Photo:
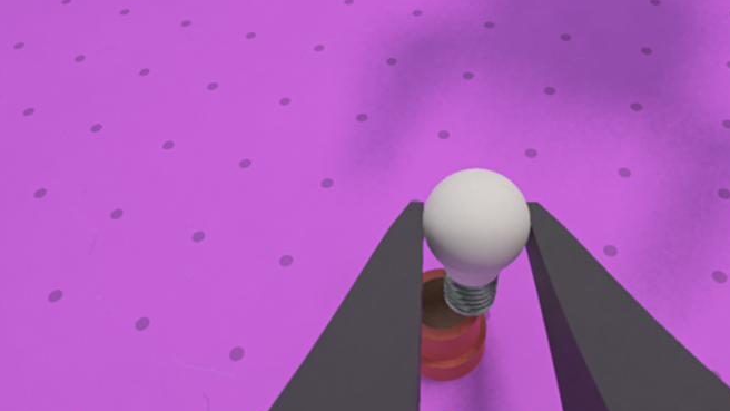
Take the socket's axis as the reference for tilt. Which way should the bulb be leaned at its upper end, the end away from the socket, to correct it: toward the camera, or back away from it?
Toward the camera
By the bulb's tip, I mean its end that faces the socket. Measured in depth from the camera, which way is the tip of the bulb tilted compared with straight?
Toward the camera
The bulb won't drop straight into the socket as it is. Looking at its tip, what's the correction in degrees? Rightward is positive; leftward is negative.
+3°
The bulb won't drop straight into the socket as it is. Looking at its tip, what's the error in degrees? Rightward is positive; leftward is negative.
-3°
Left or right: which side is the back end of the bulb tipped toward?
Right
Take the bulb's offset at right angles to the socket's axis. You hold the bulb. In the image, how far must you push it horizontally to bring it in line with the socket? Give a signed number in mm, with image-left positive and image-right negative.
+7.8 mm
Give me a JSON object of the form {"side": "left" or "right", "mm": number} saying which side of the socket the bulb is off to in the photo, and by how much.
{"side": "right", "mm": 7.8}
